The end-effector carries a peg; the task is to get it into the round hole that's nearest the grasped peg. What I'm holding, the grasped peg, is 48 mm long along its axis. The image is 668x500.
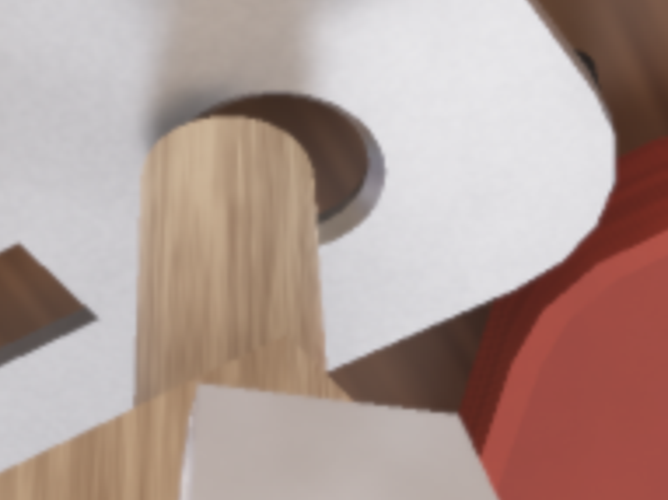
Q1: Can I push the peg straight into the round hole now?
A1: Not yet. Tilt the peg's rear end 2 deg left, pivoting on its leading end. Move the peg 3.8 mm right and 0.8 mm farther from the camera. Then push it straight in.
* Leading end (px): (227, 182)
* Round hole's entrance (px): (276, 174)
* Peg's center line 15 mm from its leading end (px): (229, 326)
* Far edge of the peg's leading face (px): (226, 243)
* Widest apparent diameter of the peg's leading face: 173 px
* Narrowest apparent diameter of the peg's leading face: 127 px
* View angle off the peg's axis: 43 deg
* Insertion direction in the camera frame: [0.01, -0.66, 0.75]
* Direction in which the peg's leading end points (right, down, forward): [-0.03, -0.66, 0.75]
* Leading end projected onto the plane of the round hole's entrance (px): (227, 166)
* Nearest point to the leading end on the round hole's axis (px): (276, 190)
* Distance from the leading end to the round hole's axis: 3.8 mm
